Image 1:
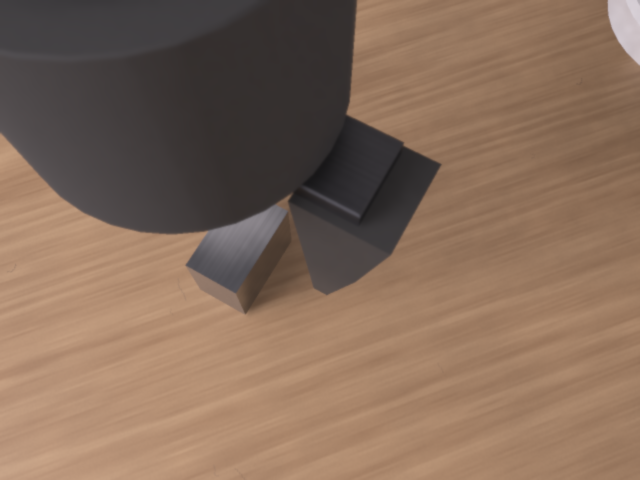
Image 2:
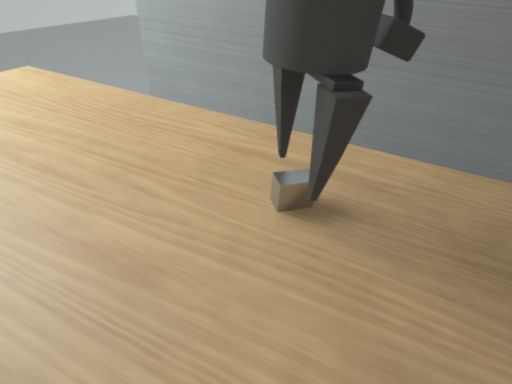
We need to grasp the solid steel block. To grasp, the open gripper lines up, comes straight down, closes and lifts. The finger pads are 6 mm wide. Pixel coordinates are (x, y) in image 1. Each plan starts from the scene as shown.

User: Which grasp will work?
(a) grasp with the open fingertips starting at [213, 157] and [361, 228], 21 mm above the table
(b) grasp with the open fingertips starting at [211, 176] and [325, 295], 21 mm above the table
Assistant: (b)

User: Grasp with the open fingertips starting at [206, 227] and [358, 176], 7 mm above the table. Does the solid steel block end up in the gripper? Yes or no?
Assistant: No

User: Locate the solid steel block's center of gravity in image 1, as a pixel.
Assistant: [242, 252]

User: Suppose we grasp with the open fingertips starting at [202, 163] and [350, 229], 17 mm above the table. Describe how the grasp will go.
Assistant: The fingers miss it, and close on air.

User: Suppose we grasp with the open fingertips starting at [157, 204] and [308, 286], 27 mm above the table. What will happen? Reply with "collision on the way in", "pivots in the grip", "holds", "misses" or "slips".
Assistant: holds

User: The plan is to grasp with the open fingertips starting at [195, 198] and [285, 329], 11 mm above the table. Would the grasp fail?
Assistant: No
